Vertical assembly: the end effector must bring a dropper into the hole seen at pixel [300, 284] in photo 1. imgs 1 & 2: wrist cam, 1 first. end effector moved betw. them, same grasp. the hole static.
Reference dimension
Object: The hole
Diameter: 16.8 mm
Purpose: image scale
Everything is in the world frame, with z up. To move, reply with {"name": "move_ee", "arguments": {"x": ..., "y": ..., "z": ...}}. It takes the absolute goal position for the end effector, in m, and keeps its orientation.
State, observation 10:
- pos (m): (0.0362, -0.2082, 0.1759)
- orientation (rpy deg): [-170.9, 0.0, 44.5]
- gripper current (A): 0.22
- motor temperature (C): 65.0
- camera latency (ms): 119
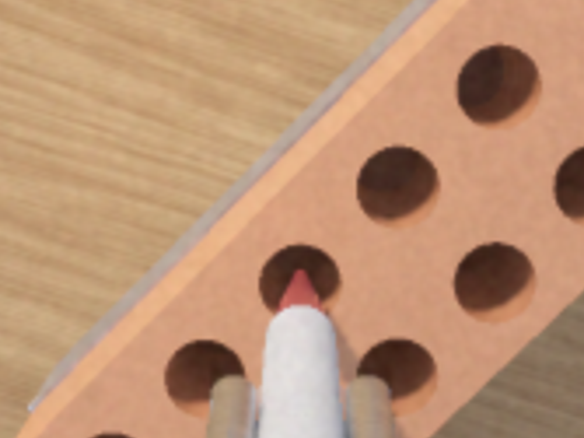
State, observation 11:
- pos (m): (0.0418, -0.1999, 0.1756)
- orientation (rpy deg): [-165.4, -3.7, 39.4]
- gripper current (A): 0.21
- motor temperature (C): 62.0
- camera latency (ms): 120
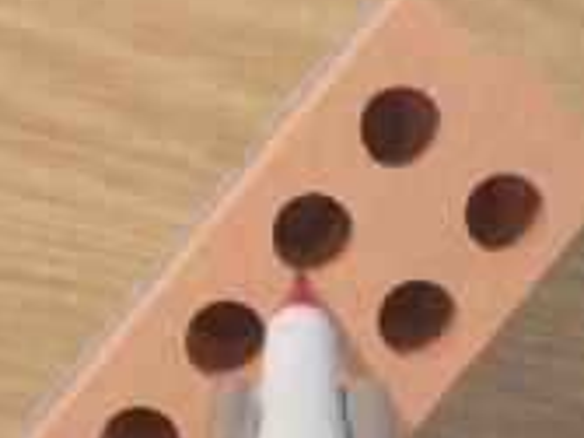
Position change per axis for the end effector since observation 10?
(0.0056, 0.0083, -0.0003)
